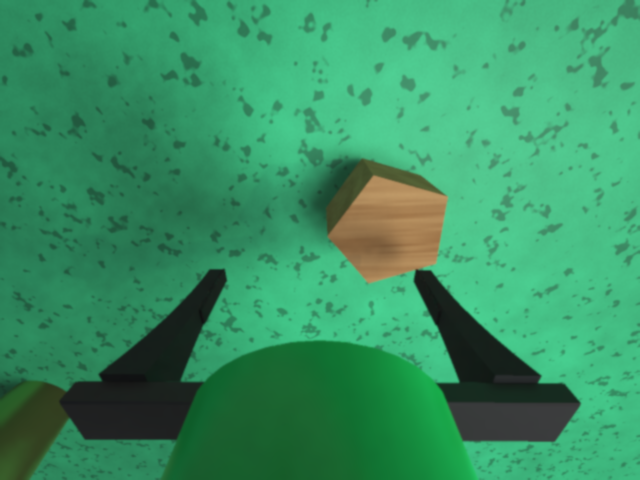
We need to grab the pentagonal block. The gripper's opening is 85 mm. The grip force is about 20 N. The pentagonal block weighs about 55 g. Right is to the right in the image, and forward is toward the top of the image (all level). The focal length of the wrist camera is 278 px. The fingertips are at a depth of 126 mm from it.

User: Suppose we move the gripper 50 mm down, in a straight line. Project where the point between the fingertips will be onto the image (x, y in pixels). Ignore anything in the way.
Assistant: (320, 228)

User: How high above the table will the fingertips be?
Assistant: 9 mm

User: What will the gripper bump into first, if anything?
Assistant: The pentagonal block

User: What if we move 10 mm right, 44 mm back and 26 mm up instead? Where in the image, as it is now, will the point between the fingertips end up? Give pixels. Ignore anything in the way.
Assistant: (343, 392)

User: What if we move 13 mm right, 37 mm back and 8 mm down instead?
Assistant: (344, 324)
